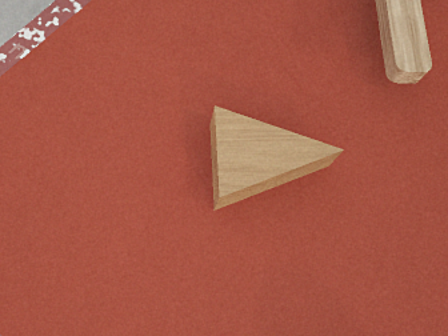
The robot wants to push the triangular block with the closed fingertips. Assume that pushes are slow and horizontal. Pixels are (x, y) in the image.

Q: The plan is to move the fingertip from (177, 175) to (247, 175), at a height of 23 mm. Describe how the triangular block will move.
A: It slides, and turns counterclockwise by about 30° (seen from above).

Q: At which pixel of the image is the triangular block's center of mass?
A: (254, 158)

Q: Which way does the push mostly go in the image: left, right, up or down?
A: right
